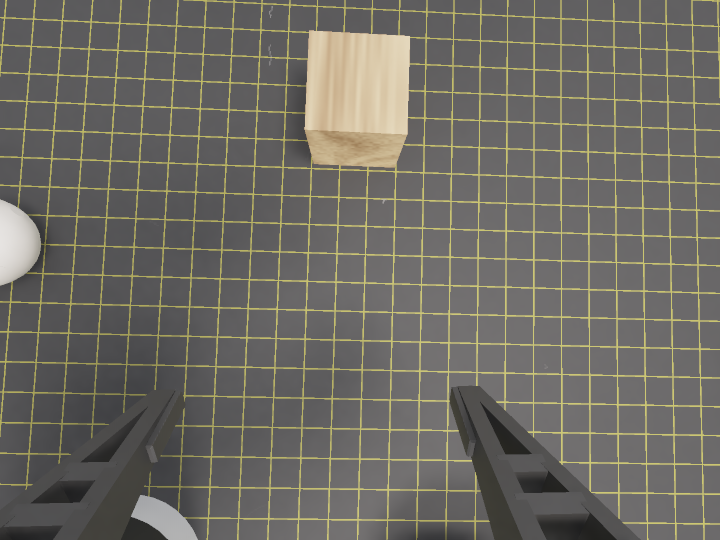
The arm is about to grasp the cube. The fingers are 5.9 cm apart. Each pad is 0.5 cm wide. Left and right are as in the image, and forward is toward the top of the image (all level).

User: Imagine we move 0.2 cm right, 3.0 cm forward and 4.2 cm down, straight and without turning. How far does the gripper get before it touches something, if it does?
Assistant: All the way

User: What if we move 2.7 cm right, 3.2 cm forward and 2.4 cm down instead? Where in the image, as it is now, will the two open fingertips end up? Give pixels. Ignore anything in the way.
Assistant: (316, 260) and (517, 260)

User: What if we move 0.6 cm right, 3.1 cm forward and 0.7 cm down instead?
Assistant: (226, 258) and (467, 258)

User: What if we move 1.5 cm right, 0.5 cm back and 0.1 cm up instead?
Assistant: (251, 420) and (518, 416)

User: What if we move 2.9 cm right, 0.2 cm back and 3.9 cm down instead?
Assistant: (326, 367) and (505, 365)

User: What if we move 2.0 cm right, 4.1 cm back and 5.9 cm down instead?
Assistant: (304, 464) and (461, 461)

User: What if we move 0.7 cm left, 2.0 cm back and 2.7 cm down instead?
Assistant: (199, 442) and (403, 438)

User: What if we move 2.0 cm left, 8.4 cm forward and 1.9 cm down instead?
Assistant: (150, 74) and (360, 77)
